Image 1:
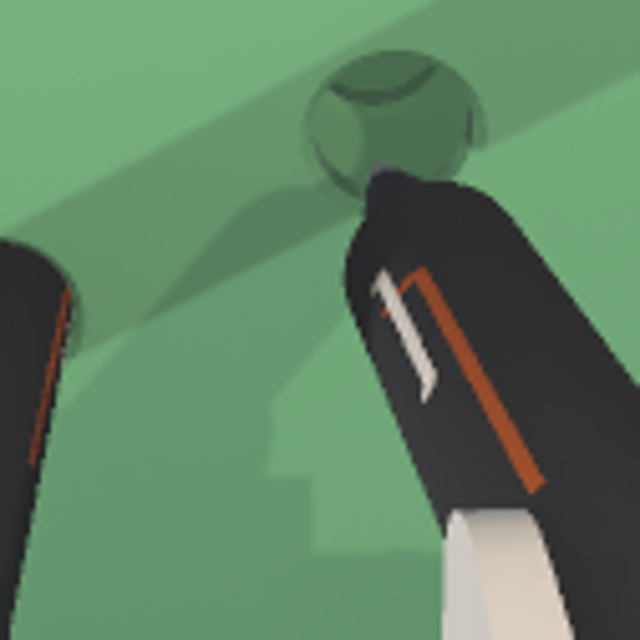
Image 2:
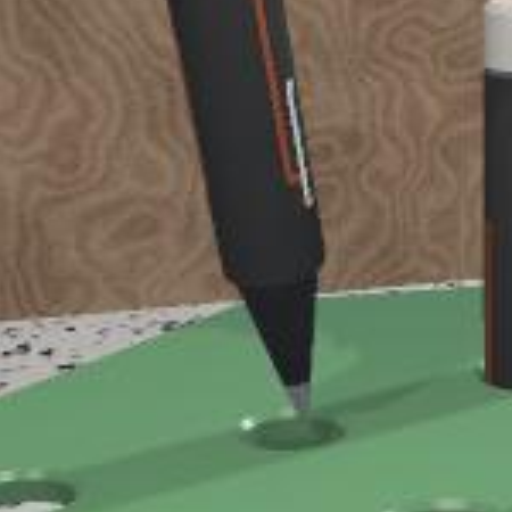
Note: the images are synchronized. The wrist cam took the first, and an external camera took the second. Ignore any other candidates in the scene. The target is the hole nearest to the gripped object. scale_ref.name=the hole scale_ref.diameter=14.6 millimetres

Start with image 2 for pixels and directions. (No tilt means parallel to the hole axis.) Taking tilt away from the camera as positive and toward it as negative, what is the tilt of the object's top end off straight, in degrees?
-7°

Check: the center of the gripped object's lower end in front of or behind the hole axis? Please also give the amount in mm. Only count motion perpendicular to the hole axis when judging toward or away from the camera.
Behind, 2.8 mm

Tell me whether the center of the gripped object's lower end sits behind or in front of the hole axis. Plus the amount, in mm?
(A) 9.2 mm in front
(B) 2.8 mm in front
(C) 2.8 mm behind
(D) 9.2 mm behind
C

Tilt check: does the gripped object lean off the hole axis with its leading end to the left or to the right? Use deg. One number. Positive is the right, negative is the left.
6

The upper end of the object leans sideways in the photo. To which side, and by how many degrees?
Left, 6°

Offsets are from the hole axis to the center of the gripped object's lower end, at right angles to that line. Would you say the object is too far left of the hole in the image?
No

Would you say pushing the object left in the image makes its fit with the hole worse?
No

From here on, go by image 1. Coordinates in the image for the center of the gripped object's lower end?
[377, 169]

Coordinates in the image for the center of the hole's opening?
[394, 136]

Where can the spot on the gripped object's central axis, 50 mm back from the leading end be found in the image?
[539, 454]

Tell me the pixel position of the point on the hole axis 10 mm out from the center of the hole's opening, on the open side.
[404, 189]

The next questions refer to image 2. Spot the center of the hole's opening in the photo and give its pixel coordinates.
[293, 428]

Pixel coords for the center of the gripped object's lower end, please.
[302, 415]

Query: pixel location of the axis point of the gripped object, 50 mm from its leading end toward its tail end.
[237, 65]

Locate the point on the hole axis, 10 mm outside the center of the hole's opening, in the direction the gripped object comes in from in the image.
[288, 360]

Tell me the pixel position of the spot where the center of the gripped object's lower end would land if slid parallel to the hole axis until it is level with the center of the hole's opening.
[303, 420]

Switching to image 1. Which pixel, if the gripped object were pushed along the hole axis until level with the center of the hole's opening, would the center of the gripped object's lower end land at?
[376, 164]
